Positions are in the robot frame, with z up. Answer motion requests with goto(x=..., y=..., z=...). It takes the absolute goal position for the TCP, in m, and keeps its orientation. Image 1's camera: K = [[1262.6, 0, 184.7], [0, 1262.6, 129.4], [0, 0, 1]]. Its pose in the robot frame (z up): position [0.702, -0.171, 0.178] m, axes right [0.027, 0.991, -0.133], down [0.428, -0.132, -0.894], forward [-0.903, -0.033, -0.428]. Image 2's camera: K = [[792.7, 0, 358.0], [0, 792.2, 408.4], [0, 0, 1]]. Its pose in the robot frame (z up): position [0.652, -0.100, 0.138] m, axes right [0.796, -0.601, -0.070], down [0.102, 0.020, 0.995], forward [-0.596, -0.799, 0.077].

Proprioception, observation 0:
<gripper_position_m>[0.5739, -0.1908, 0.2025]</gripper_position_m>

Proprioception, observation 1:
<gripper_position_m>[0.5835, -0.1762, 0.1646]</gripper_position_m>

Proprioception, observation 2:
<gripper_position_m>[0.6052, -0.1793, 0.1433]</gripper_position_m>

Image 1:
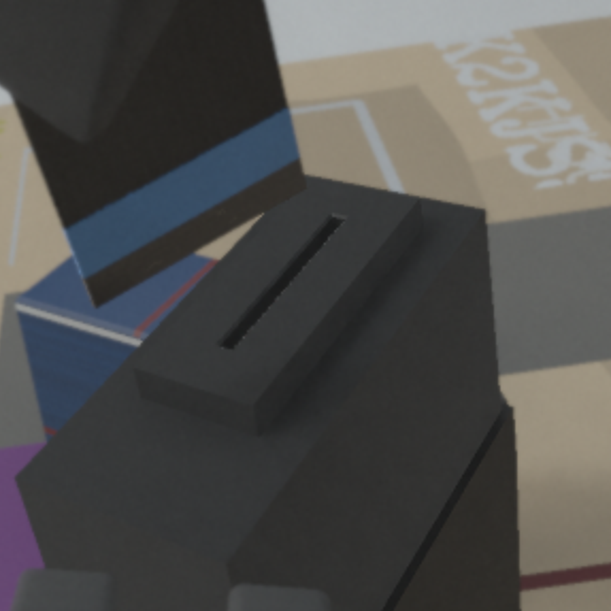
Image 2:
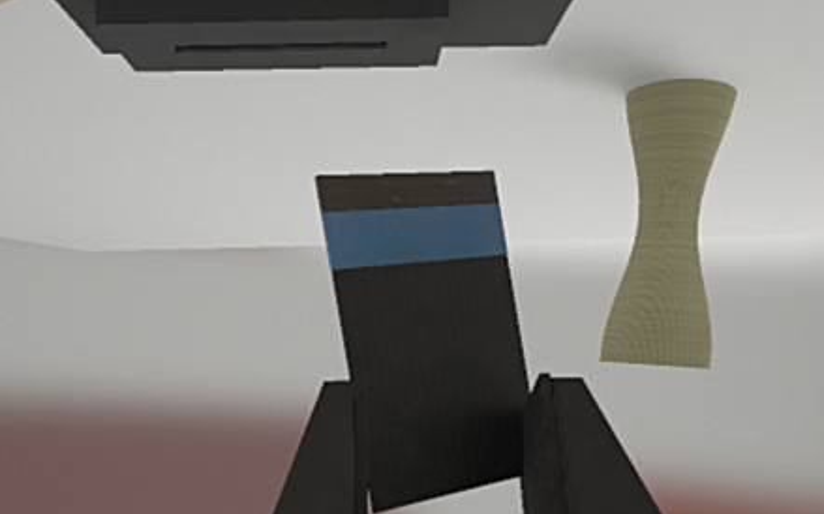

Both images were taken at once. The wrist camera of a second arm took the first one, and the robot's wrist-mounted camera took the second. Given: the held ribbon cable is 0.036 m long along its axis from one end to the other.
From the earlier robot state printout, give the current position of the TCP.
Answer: [0.6052, -0.1793, 0.1433]
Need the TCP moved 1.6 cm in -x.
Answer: goto(x=0.5892, y=-0.1793, z=0.1433)
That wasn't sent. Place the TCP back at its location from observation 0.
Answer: goto(x=0.5739, y=-0.1908, z=0.2025)
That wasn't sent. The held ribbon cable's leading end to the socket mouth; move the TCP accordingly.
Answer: goto(x=0.5916, y=-0.1715, z=0.1300)
